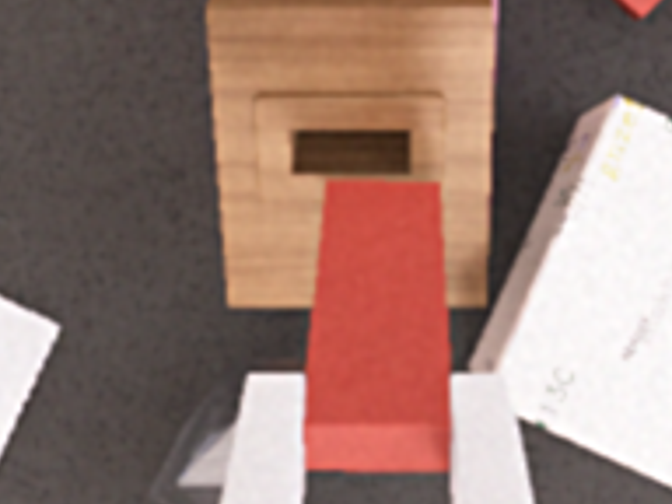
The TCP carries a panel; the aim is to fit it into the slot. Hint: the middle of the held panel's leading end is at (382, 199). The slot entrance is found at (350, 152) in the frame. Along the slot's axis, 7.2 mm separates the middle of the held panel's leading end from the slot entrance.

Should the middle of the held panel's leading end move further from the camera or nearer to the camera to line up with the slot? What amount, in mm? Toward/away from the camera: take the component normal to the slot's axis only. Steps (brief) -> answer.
Tip at (382, 199), slot at (350, 152)
Gap along the axis ≈ 7.2 mm
Pushed straight in, it lands at (383, 177)
Its miss has a component of 23.5 px further from the camera
Scale that way ≈ 5.37 px/mm
Offset = 23.5 / 5.37 = 4.4 mm
Answer: nearer, 4.4 mm
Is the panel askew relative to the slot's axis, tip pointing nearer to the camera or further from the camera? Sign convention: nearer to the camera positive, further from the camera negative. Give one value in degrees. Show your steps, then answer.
If it were straight, the panel would be seen about 30° from end-on
It's seen about 30° from end-on
Its rear end leans 30 - 30 = 0°
Answer: 0
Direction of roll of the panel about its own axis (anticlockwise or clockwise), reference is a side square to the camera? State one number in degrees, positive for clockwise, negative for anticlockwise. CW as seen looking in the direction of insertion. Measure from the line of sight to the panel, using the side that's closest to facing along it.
-1
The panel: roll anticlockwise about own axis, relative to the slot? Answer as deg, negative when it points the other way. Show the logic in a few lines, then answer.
Across its tip, its midline runs from (325, 198) to (440, 200)
Matched to the slot, that would run from (325, 199) to (440, 199)
So it's rolled about 1° clockwise
Answer: -1
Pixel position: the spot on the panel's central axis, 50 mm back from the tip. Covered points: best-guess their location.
(378, 397)
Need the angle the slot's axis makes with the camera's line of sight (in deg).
28°
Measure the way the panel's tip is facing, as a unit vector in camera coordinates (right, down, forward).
[0.01, -0.47, 0.88]
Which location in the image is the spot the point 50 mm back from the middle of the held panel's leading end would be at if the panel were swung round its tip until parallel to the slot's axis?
(378, 397)
